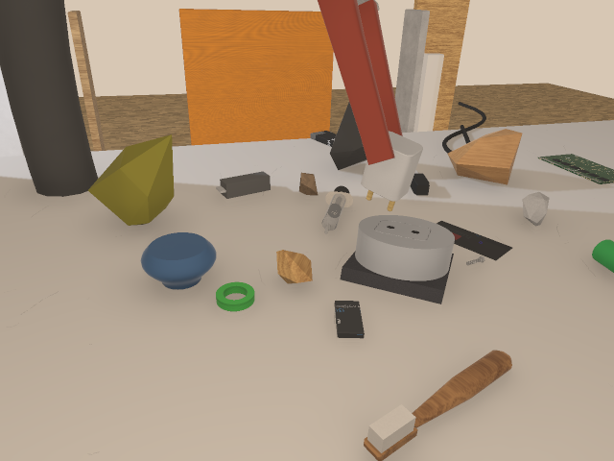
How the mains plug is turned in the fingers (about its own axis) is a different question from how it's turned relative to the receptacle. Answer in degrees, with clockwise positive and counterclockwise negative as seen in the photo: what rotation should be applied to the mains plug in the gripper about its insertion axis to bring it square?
-6°
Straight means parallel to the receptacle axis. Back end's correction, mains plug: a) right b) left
b
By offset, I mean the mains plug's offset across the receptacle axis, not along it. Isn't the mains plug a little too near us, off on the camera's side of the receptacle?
No
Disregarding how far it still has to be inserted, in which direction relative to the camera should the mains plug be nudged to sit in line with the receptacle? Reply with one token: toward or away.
toward
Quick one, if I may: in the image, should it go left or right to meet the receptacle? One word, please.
right
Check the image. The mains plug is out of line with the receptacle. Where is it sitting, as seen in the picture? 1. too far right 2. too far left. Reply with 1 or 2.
2
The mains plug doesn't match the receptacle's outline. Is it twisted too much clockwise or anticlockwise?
clockwise
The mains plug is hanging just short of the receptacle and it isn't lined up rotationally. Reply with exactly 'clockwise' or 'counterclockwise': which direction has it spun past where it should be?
clockwise
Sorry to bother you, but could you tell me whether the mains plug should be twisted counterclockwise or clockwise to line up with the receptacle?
Counterclockwise
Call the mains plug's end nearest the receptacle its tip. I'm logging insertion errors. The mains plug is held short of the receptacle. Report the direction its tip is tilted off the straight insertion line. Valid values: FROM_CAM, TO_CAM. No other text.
FROM_CAM
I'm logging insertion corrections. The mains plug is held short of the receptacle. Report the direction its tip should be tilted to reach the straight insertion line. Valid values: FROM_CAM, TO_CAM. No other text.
TO_CAM
